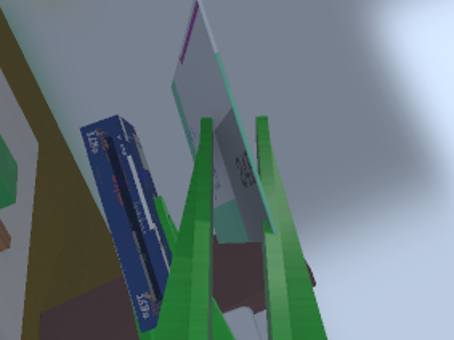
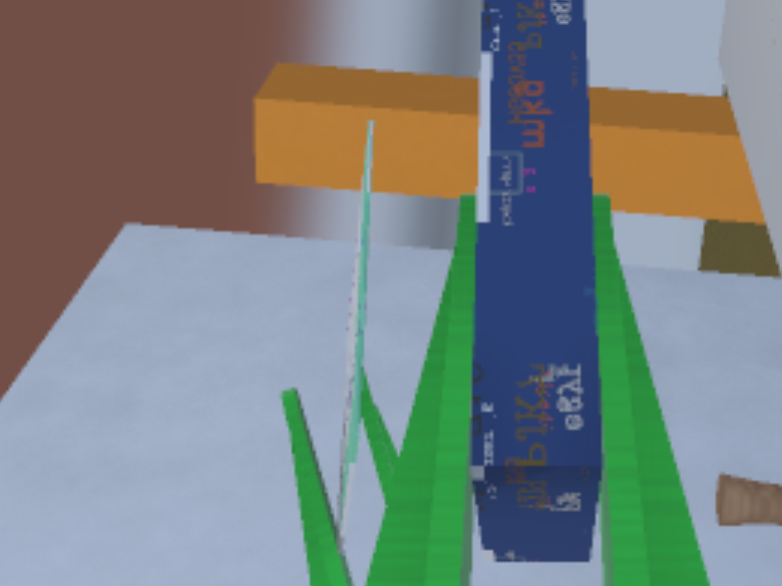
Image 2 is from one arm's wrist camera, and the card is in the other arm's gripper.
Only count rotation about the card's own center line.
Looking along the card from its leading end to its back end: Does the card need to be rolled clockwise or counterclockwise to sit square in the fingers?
counterclockwise
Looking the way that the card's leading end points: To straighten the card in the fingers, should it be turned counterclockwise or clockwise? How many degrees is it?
clockwise, 16.7°
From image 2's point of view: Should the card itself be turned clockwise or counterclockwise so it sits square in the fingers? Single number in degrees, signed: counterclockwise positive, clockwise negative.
16.7
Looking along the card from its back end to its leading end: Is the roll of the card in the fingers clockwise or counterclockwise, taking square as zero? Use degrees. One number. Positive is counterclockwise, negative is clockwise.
16.7
